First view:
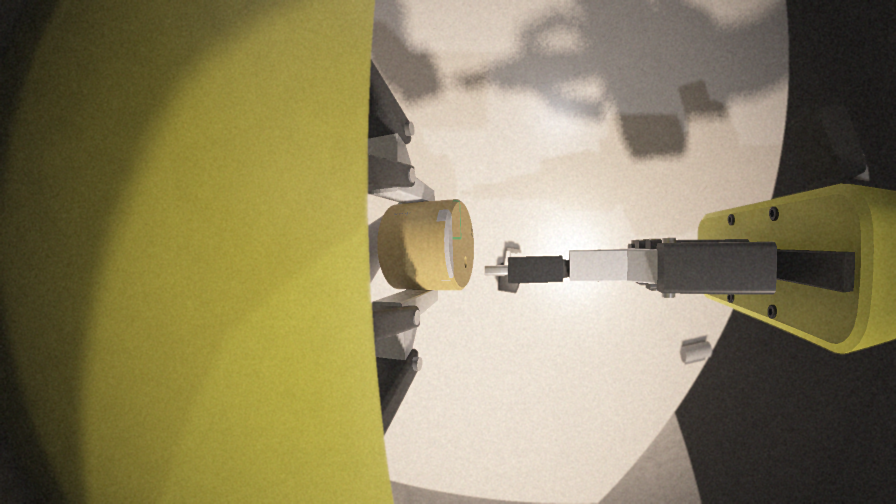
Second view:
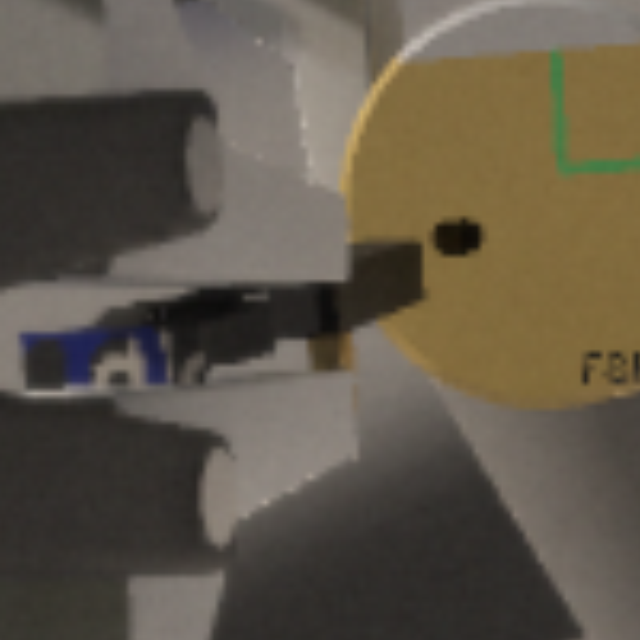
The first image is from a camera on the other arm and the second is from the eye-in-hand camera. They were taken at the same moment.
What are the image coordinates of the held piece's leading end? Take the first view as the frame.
[484, 270]

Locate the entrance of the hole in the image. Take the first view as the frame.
[465, 262]

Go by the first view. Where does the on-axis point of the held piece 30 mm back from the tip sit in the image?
[566, 268]

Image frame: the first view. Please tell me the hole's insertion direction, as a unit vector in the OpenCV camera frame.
[-0.94, 0.02, 0.34]

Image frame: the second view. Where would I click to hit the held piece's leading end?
[393, 260]

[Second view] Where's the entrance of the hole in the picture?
[457, 237]

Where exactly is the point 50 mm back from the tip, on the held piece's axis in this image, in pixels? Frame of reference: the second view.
[127, 353]

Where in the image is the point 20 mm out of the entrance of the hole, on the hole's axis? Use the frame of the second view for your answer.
[380, 229]

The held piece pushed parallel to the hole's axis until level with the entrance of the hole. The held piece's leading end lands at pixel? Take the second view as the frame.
[418, 262]

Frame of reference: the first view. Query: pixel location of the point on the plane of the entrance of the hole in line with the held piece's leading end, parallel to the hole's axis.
[467, 270]

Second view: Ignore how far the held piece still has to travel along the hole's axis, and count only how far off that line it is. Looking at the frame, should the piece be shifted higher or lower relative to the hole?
Higher

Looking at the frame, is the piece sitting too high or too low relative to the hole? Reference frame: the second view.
Too low

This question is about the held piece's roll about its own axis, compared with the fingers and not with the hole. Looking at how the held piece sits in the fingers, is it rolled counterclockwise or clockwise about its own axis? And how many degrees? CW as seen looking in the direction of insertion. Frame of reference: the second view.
Can't tell exactly from this view: probably between 9° clockwise and 23° counterclockwise. I'd look again from closer, or from another side.

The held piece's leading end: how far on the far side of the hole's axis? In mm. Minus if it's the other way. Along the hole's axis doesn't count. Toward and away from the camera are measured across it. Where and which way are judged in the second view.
3.0

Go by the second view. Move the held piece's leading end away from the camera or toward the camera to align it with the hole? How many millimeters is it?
toward, 3.0 mm

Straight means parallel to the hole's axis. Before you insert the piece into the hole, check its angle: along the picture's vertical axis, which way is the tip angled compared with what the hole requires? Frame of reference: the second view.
Up

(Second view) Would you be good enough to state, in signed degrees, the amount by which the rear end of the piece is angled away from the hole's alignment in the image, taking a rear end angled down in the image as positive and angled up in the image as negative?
+6°

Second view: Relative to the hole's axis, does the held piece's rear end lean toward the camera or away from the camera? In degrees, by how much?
toward, 1°

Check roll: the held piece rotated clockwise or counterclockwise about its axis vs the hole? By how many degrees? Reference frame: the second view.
Can't tell exactly from this view: somewhere between 7° clockwise and 25° counterclockwise. A closer look or another angle would help.

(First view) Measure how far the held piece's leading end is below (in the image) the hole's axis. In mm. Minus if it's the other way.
3.2

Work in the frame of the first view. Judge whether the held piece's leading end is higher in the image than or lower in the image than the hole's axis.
lower
